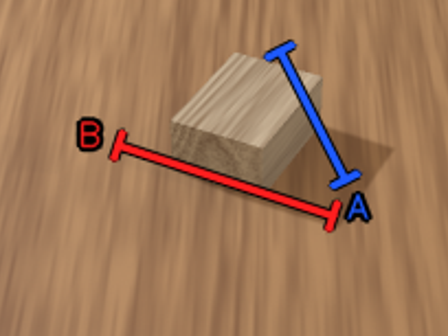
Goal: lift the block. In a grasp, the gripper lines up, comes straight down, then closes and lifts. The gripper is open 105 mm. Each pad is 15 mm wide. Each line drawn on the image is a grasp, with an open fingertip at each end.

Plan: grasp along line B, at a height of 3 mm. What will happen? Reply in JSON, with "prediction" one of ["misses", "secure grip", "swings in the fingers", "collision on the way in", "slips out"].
{"prediction": "secure grip"}
